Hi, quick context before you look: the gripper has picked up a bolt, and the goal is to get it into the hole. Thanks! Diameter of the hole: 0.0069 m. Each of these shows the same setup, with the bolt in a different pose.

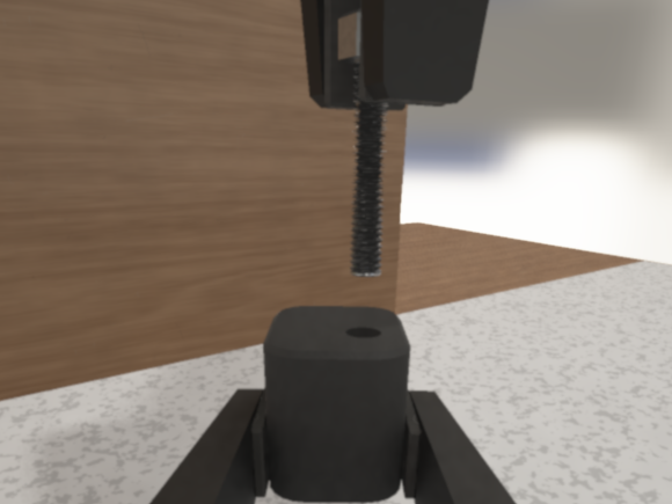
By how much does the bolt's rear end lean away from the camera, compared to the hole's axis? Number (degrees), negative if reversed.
0
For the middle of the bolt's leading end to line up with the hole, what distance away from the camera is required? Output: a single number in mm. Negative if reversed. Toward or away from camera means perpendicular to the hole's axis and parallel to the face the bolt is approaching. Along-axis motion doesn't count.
0.0

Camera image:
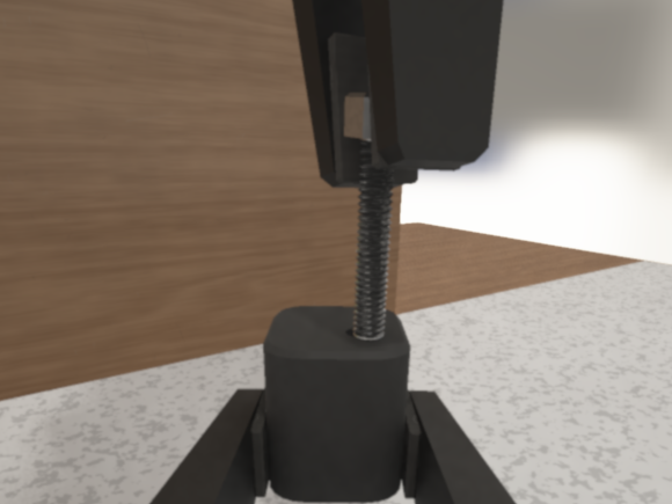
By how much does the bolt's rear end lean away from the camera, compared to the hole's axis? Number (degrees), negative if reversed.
-5
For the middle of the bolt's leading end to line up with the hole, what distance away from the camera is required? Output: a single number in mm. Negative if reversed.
3.0

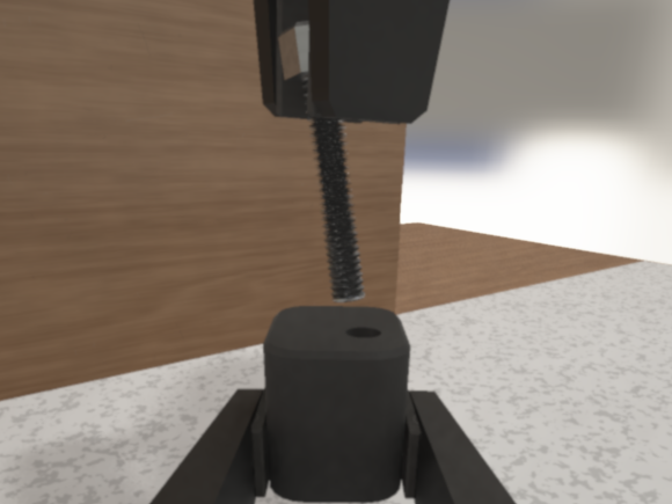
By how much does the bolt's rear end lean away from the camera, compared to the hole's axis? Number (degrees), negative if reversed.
1
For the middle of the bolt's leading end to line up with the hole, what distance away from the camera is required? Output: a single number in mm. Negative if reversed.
8.4

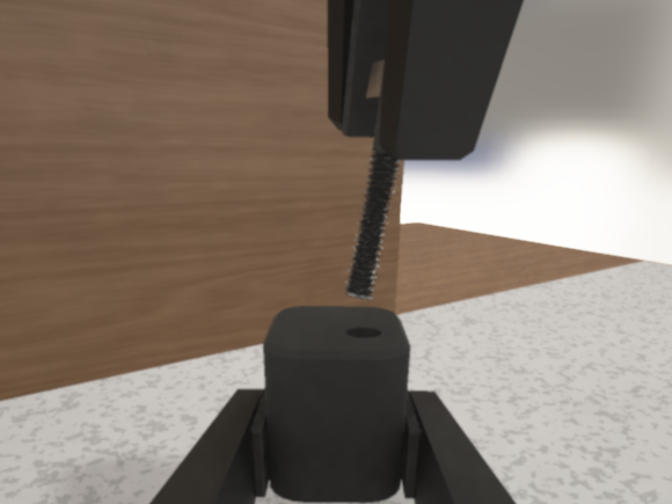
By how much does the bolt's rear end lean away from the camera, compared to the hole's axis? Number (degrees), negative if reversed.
6
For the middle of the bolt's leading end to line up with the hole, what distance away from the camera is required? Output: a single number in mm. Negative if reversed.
-3.1

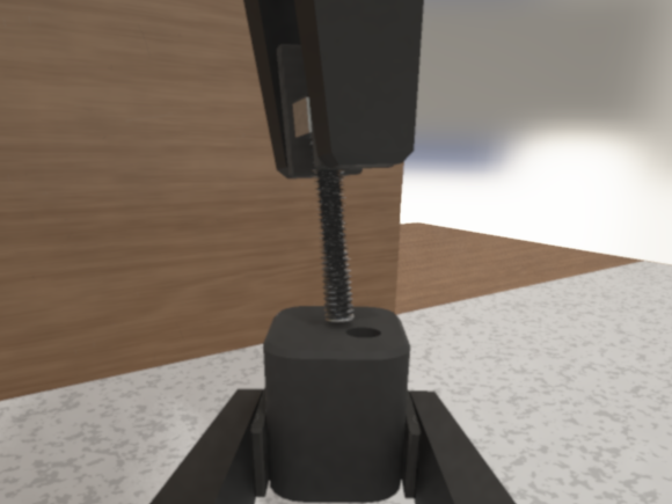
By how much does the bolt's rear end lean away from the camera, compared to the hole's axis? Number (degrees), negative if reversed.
6
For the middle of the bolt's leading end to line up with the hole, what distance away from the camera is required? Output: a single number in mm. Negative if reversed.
-4.5

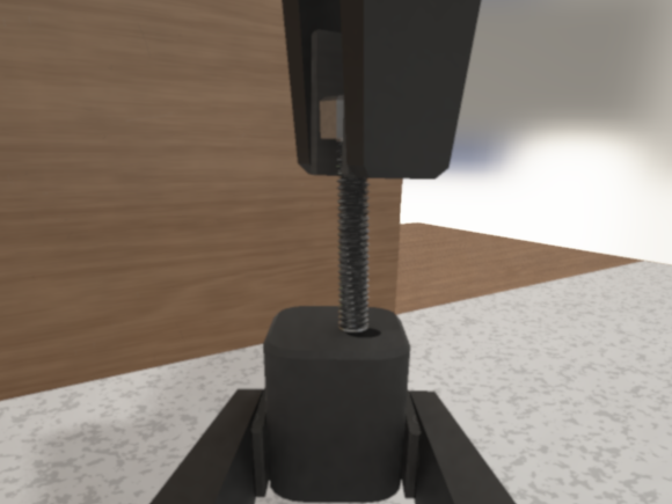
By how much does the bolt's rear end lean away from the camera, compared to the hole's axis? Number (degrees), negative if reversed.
-3
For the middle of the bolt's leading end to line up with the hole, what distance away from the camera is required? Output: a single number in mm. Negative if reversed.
-1.7
